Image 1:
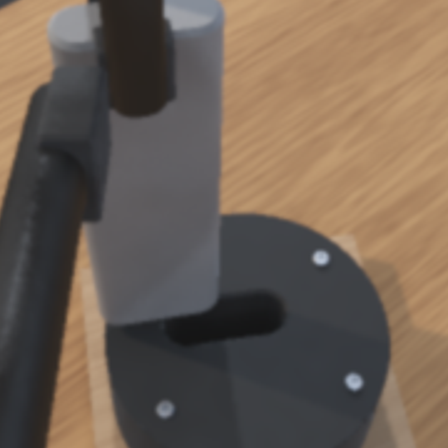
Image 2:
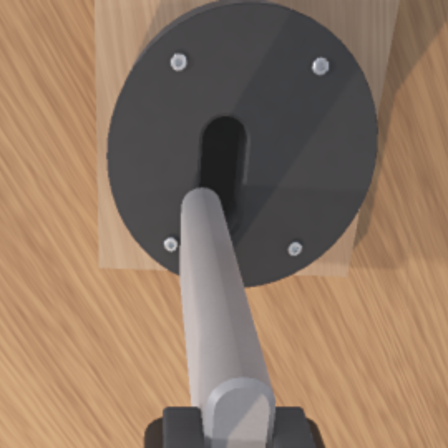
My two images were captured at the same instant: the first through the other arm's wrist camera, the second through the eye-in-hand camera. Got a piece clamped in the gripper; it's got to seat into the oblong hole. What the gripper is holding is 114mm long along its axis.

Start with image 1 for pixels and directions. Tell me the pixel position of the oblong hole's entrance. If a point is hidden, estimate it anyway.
(225, 317)
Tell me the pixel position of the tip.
(158, 301)
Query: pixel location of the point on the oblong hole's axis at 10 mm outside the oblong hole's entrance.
(225, 299)
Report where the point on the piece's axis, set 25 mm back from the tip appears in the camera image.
(155, 256)
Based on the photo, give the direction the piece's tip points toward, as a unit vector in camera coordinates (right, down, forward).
[0.00, 0.60, 0.80]
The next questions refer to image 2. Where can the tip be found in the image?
(199, 242)
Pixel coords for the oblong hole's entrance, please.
(221, 179)
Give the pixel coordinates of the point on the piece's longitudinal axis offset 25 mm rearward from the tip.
(204, 272)
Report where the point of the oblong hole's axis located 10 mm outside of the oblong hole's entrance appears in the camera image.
(223, 188)
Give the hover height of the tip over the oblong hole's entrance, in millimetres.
3.8
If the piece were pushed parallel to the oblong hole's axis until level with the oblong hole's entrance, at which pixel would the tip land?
(199, 238)
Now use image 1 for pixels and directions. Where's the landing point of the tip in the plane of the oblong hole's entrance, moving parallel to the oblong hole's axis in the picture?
(159, 308)
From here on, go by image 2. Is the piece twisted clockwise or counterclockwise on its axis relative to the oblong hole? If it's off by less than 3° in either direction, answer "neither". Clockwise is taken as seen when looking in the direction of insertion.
neither
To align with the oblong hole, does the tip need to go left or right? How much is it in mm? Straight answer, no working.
8.9 mm right
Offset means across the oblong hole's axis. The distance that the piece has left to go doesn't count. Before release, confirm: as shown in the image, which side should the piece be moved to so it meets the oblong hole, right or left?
Right
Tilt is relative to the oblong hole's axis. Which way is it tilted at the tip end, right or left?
left
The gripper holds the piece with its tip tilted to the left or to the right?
The tip is tilted to the left.
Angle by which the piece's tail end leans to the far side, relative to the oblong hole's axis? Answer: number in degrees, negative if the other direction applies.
+1
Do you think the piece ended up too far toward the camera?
No
